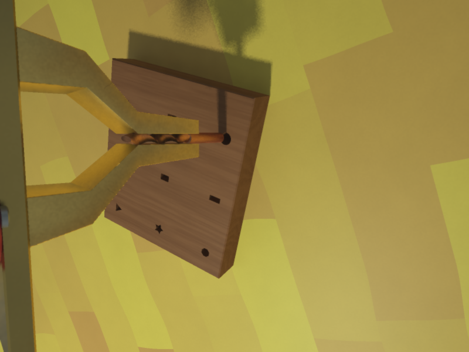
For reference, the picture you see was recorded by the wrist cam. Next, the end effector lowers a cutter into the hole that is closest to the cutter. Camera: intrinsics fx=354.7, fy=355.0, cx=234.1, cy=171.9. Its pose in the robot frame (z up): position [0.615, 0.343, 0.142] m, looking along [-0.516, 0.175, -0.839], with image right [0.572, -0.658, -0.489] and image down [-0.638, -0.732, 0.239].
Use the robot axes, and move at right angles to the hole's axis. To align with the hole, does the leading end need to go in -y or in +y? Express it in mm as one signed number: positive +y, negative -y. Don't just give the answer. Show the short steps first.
Move down in the image ≈ 1.1 mm, along [-0.49, -0.87, 0.00]
Move away from the camera ≈ -1.2 mm, along [-0.87, 0.49, 0.00]
y: 1.1 × -0.87 + -1.2 × 0.49 = -1.5 mm
Answer: -1.5
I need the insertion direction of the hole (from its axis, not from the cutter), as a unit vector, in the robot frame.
[0.00, 0.00, -1.00]
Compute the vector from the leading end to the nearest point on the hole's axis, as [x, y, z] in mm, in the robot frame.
[0.5, -1.6, 0.0]
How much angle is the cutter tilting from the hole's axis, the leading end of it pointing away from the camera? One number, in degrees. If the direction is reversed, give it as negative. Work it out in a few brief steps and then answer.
Leading end at (220, 137)
50 mm back along its center line: (131, 139)
If it were straight, that would be at (133, 163)
The difference has a component of 4.9 px towards the camera
At about 2.36 px/mm, that's 4.9 / 2.36 = 2.1 mm
Its back end leans asin(2.1 / 50) = 2° that way, so its leading end points away from the camera
Answer: 2
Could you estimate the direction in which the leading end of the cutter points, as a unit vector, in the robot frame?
[-0.11, -0.10, -0.99]
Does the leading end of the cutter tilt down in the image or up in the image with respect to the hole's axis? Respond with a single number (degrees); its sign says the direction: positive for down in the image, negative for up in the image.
8
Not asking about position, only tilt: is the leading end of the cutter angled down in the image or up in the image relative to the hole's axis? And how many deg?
8 deg down
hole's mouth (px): (225, 138)
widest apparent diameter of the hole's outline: 13 px
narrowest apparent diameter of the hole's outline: 11 px
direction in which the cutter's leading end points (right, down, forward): [0.49, -0.09, 0.87]
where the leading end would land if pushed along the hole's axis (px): (222, 136)
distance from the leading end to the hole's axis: 1.6 mm
